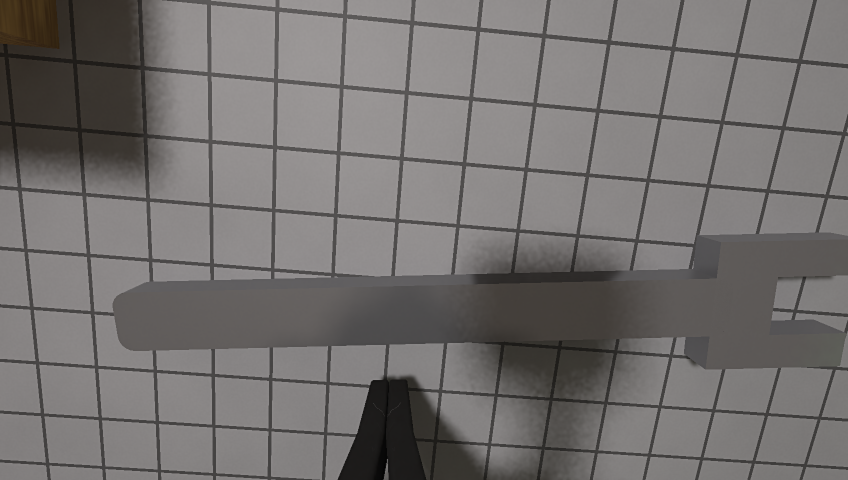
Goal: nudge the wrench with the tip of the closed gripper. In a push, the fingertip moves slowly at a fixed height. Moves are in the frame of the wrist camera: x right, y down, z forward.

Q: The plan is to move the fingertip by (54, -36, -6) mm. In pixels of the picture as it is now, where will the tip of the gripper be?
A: (566, 285)

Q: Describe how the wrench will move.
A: It slides along with almost no turn.

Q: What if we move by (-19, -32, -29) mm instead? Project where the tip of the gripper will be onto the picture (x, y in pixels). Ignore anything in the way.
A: (304, 310)

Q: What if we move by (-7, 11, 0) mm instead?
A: (368, 432)
